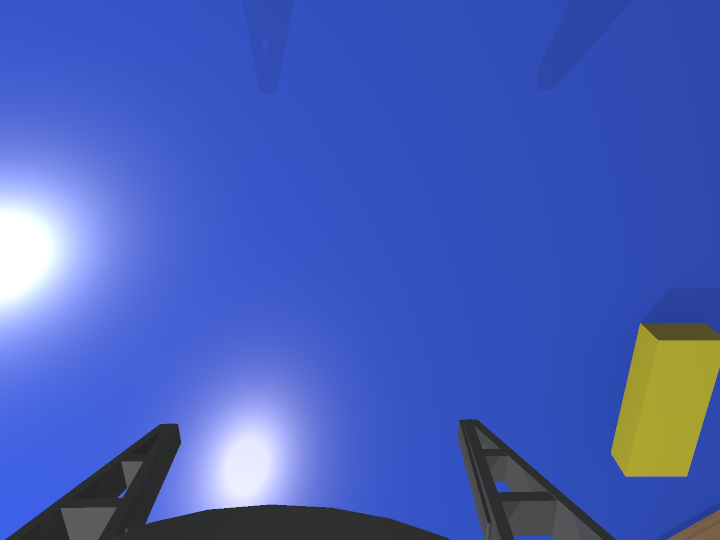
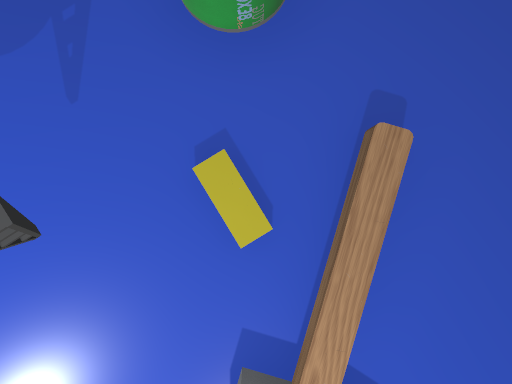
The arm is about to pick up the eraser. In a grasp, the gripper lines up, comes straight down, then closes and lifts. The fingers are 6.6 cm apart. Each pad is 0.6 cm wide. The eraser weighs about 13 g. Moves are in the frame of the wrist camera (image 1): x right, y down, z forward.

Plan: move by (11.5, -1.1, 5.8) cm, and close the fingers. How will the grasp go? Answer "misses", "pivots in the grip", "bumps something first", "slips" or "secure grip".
secure grip

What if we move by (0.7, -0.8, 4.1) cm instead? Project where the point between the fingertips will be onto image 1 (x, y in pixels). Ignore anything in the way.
(350, 364)

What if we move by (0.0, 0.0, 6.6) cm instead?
(332, 376)

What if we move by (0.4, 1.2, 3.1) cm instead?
(340, 440)

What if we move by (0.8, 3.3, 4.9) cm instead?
(355, 486)
